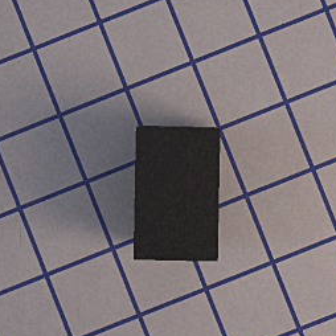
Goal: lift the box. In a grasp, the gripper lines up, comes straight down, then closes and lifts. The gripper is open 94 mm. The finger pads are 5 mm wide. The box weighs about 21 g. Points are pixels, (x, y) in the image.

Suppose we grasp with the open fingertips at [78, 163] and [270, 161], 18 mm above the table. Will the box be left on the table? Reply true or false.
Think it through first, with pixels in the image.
Way in: clear.
The fingers overlap it by 17 mm from their tips.
Width at the pads: 38 mm
Once gripped, the pads press on it head-on.
Weight: about 21 g
Center of mass: [176, 189], 13 mm horizontally from the middle of where it's gripped
The pads can hold that.
Answer: false
